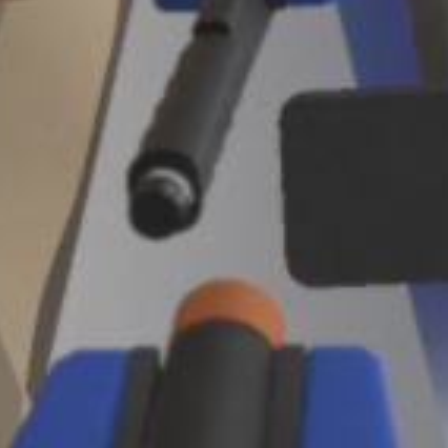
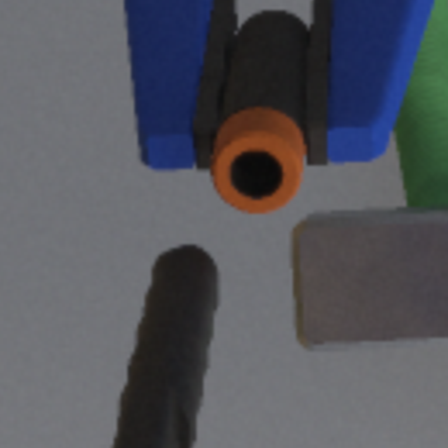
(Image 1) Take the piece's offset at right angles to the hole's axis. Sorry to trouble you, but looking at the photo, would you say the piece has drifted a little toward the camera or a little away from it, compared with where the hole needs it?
toward
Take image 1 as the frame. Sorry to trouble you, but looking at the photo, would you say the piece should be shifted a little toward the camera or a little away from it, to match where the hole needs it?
away
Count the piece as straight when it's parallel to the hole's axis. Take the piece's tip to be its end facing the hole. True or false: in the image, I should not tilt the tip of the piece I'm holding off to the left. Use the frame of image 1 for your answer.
True
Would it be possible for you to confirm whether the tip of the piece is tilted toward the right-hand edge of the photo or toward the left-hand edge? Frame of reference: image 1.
It is tilted toward the left-hand edge.
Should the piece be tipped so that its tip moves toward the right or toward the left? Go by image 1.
Its tip should move toward the right.
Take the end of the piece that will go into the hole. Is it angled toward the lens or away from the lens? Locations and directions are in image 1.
Toward the lens
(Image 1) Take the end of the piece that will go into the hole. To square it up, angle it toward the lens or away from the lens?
Away from the lens
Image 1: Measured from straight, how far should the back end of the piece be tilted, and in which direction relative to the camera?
5°, toward the camera
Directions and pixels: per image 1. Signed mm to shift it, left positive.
-7.4 mm
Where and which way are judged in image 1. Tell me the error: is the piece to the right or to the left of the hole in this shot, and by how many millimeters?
To the left, 7.4 millimeters
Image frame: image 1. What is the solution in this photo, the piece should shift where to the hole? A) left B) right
B
